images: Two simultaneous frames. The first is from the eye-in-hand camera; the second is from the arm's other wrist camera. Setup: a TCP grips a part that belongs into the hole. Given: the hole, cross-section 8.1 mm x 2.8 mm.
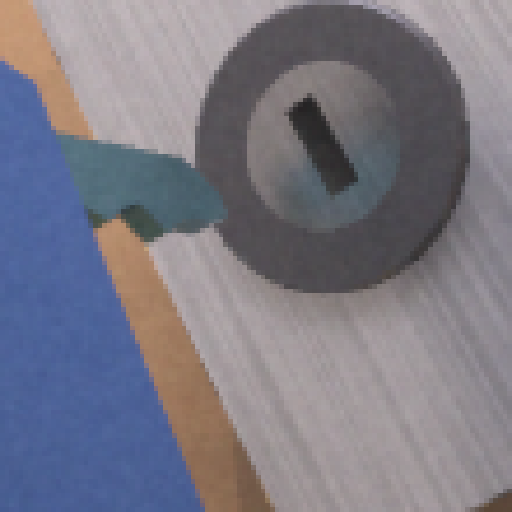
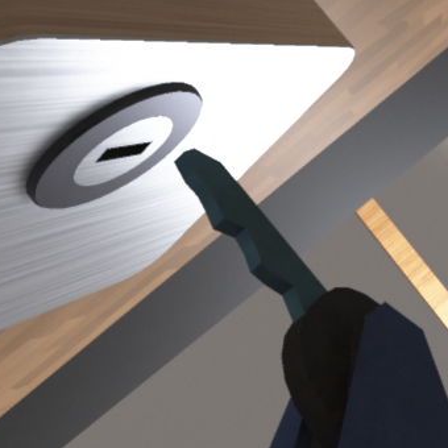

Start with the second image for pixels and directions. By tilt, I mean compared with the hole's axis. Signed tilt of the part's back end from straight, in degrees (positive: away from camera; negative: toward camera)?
+5°

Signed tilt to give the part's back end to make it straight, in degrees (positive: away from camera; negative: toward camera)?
-5°

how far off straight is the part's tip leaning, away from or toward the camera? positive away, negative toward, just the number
-5°

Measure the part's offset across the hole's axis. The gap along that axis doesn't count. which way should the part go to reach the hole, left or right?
left

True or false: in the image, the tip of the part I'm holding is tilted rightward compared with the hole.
False

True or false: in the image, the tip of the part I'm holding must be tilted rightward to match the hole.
True

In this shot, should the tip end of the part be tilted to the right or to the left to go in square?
It should be tilted to the right.

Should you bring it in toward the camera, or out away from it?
Out away from it
